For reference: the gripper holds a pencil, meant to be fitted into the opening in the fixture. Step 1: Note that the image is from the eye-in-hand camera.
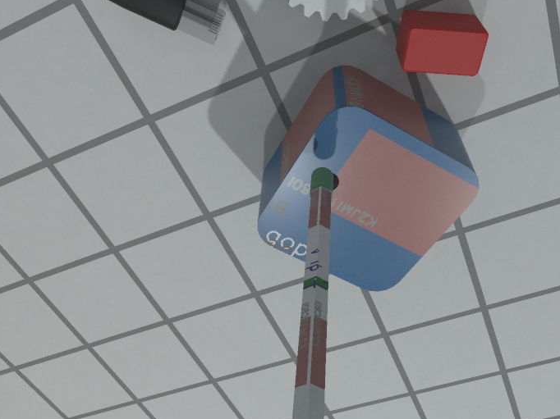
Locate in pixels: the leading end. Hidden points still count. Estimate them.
(322, 175)

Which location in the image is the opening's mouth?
(327, 182)

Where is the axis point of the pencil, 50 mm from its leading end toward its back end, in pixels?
(317, 256)

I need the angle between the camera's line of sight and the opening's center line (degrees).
31 deg

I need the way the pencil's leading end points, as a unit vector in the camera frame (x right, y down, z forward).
[0.09, -0.61, 0.78]

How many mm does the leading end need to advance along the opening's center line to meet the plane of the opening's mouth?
8.9 mm

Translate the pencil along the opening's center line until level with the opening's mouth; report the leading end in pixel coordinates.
(321, 163)

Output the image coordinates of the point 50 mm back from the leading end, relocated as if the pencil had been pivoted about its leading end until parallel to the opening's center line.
(325, 260)

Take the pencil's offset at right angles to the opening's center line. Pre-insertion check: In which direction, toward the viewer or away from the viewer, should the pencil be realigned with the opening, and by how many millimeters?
Away from the viewer, 8.2 mm

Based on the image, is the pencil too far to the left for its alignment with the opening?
Yes

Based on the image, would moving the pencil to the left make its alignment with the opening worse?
Yes

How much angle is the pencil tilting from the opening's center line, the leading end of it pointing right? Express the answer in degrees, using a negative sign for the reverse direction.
3

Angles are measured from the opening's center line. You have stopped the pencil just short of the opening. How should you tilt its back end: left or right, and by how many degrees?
Right, 3°

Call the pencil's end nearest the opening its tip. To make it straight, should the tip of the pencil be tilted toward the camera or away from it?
The tip should be tilted 2° toward the camera.

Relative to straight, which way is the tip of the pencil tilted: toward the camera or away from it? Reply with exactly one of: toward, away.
away
